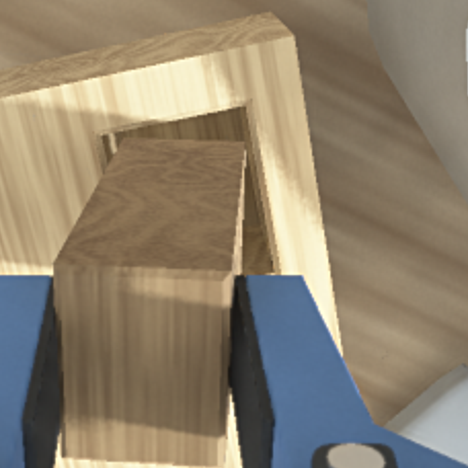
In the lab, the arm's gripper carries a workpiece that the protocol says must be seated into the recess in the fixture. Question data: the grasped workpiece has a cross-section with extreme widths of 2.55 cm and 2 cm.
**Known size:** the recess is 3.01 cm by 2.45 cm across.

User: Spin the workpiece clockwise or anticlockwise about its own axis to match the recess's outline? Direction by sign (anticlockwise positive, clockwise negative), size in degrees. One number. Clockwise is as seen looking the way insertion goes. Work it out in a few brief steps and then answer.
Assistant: Across its tip, its midline runs from [130, 210] to [237, 214]
Matched to the recess, that would run from [131, 221] to [237, 203]
So it's rolled about 12° clockwise
So: 12

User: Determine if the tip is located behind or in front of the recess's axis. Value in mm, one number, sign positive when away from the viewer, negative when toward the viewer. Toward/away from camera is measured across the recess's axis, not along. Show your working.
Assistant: Tip at [183, 212], recess at [190, 207]
Gap along the axis ≈ 2.5 mm
Pushed straight in, it lands at [183, 208]
Its miss has a component of 0.4 px away from the viewer
Scale that way ≈ 5.63 px/mm
Offset = 0.4 / 5.63 = 0.1 mm
So: 0.1

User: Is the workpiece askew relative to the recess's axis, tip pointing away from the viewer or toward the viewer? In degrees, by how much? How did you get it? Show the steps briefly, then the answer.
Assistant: Tip at [183, 212]
50 mm back along its center line: [149, 340]
If it were straight, that would be at [191, 331]
The difference has a component of 6.9 px away from the viewer
At about 7.46 px/mm, that's 6.9 / 7.46 = 0.9 mm
Its tail end leans asin(0.9 / 50) = 1° that way, so its tip points toward the viewer
So: Toward, 1°
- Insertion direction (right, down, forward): [0.01, -0.38, 0.93]
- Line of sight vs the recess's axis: 17°
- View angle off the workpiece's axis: 19°
